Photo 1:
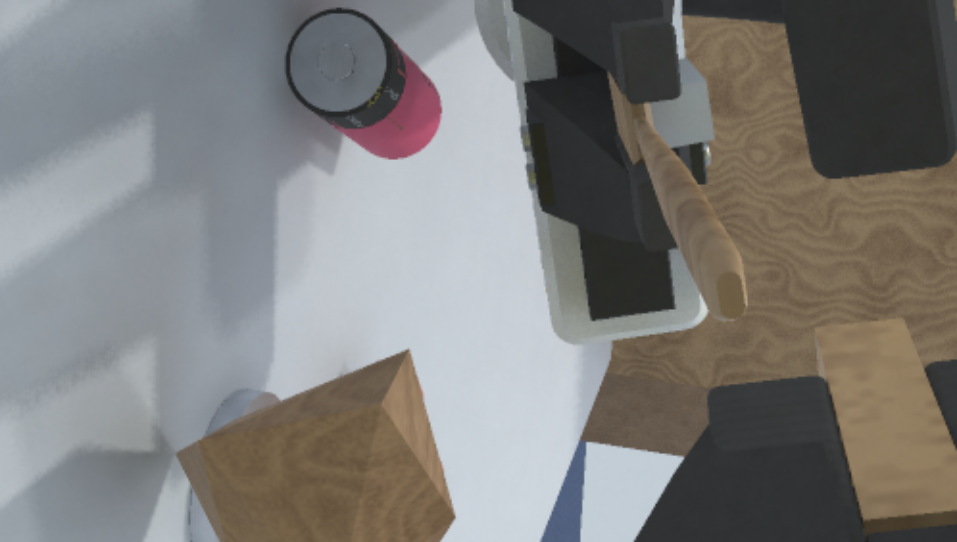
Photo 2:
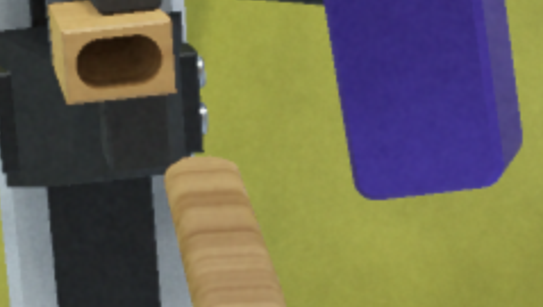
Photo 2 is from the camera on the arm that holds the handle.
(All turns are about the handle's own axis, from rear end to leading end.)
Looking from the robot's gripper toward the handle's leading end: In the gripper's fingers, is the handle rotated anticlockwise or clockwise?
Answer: Clockwise
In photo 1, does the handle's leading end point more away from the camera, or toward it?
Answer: Toward
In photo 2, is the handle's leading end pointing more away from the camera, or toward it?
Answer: Away
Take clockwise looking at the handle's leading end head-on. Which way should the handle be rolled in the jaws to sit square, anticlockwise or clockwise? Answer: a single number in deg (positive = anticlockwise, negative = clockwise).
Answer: -3
